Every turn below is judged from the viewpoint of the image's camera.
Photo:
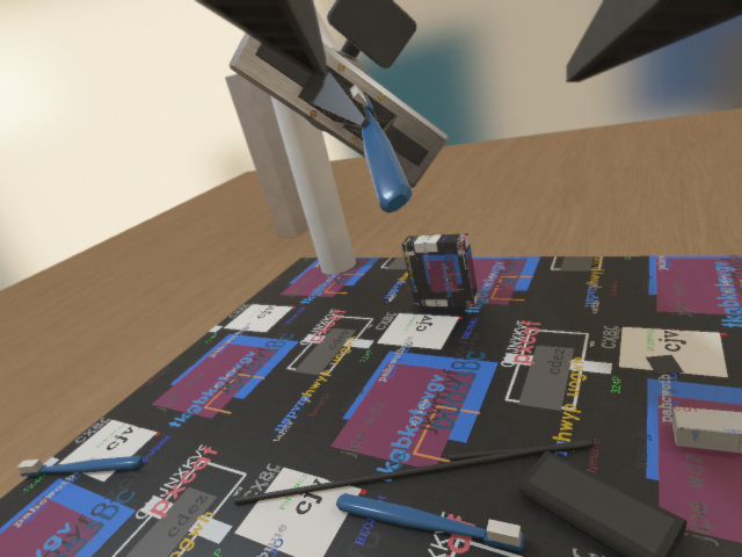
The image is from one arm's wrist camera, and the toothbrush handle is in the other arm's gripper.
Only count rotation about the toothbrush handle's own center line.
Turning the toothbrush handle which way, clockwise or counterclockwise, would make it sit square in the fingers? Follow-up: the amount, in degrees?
Counterclockwise, 14.9 degrees

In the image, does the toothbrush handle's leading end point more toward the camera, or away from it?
Toward

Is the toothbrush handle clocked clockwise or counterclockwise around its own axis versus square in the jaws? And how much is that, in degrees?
Clockwise, 14.9 degrees
